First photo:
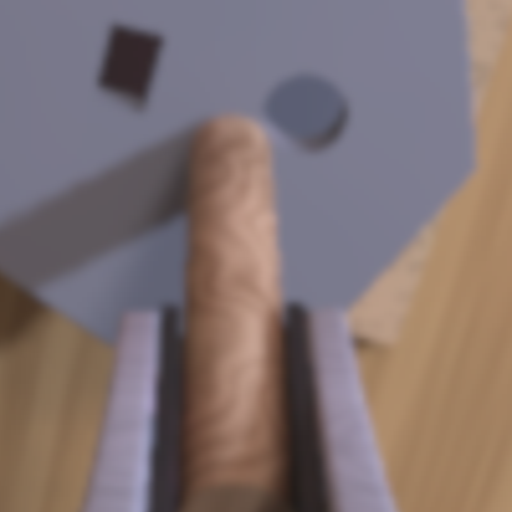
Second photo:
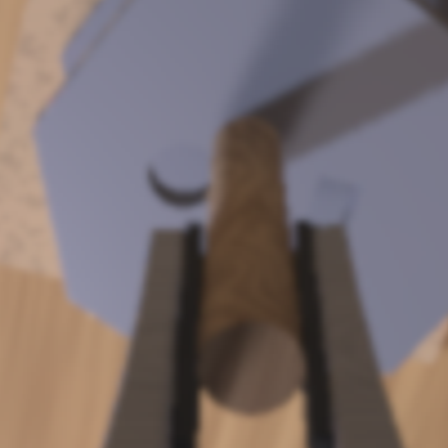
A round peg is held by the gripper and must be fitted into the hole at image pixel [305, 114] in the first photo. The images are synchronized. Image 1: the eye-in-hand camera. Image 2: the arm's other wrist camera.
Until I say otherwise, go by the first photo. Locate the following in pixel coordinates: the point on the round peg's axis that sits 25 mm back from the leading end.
(231, 250)
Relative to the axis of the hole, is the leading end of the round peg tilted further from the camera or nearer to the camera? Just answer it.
Nearer
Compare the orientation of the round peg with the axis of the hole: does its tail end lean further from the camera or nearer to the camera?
Further
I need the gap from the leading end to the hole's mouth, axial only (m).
0.0007
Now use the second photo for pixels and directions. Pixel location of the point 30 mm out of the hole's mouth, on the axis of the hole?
(175, 271)
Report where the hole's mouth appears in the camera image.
(183, 176)
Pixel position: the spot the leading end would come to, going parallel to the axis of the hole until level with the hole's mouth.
(247, 147)
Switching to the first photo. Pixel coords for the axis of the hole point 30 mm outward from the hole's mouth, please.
(320, 205)
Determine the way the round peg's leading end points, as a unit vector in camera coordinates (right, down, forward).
[-0.02, -0.49, 0.87]
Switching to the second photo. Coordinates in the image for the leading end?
(247, 149)
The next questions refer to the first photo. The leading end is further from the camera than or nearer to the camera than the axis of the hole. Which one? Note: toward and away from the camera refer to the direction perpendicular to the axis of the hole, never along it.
Further
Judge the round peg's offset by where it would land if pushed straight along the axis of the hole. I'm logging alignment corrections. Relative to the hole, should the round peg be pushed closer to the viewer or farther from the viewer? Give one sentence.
It should be pushed closer to the viewer.
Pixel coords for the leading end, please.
(230, 151)
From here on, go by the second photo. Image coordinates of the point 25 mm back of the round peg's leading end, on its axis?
(248, 205)
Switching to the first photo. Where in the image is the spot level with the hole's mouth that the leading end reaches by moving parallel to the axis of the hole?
(230, 149)
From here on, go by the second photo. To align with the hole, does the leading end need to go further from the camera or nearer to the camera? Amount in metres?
0.0053 m further
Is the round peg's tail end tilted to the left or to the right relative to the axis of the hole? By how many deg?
0°
